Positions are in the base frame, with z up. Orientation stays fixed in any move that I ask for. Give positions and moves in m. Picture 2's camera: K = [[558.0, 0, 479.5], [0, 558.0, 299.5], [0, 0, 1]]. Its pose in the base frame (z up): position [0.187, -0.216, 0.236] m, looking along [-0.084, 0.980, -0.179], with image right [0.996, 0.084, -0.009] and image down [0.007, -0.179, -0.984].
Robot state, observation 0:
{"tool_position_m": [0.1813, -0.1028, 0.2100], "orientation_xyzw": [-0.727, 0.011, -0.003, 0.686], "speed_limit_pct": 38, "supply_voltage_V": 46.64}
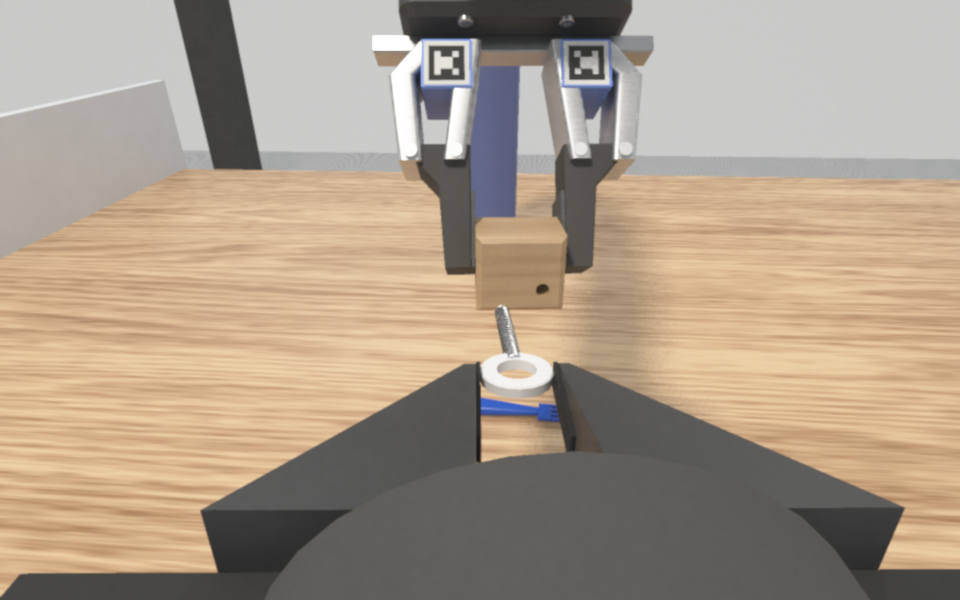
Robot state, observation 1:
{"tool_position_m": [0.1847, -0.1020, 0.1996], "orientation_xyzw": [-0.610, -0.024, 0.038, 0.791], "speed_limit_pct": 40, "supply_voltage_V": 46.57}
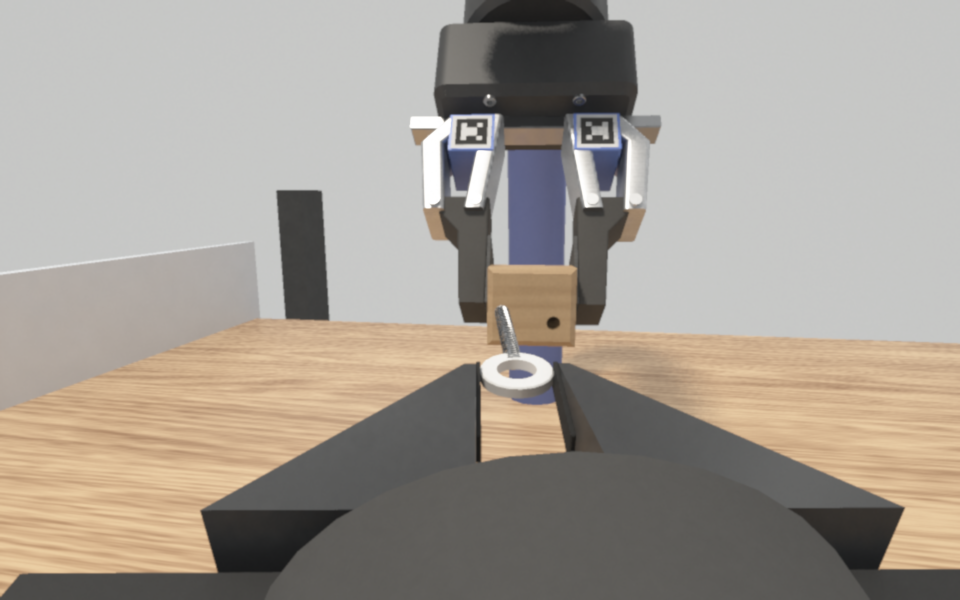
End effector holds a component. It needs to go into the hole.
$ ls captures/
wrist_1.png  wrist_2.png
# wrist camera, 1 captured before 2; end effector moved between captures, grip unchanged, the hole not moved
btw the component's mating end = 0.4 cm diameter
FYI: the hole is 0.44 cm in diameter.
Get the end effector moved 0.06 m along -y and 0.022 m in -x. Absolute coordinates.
[0.1627, -0.1620, 0.1996]
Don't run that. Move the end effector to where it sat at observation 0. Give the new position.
[0.1813, -0.1028, 0.2100]
